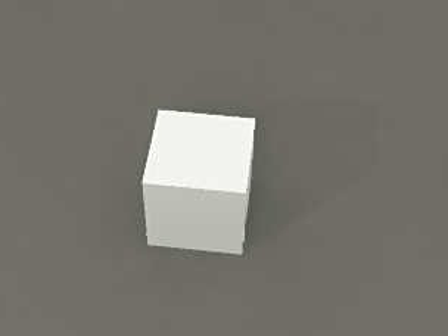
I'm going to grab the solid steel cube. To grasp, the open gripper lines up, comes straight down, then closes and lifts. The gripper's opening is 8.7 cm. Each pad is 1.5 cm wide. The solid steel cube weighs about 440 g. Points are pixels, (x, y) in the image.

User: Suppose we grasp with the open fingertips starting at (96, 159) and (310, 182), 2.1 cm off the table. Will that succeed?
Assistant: Yes
